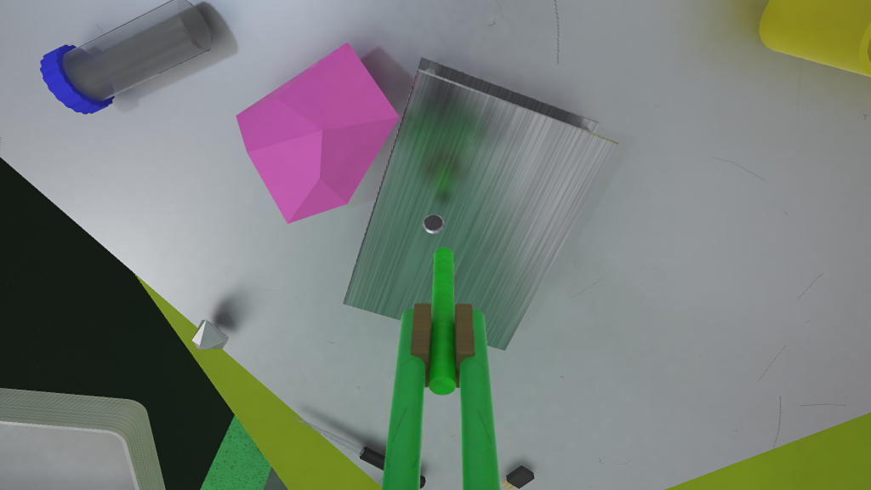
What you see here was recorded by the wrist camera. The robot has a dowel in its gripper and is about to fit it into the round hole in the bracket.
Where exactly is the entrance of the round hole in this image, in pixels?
(433, 223)
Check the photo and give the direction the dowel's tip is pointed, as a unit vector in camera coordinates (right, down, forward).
[0.02, -0.54, 0.84]
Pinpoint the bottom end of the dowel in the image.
(443, 255)
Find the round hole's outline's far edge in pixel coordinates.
(433, 232)
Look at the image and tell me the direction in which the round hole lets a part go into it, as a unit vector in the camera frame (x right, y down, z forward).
[0.02, -0.49, 0.87]
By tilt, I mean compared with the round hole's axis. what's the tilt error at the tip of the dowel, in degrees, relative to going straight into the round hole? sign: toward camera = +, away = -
+3°
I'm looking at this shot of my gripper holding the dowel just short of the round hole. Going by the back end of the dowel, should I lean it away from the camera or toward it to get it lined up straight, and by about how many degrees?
Toward the camera, 3°
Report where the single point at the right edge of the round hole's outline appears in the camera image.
(442, 224)
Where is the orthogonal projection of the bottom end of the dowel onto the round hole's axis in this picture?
(432, 256)
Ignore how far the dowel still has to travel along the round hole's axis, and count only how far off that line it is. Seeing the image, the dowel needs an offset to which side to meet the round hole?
The left
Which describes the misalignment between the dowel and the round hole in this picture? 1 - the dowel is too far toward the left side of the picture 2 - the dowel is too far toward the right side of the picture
2
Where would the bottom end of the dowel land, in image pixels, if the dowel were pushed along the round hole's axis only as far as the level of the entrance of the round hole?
(443, 223)
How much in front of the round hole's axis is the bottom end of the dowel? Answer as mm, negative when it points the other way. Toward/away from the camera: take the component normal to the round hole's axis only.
+0.5
